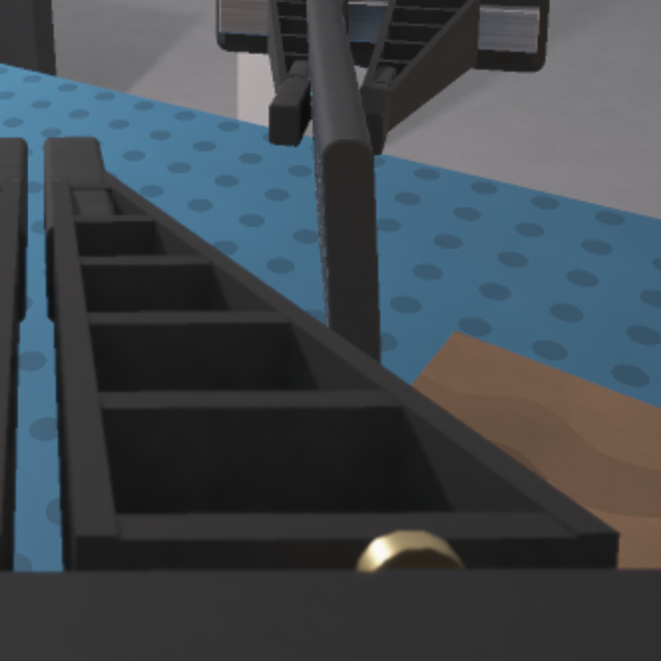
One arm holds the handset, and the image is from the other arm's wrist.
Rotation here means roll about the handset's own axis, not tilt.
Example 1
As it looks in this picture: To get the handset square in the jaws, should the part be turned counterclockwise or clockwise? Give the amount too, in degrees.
3° clockwise
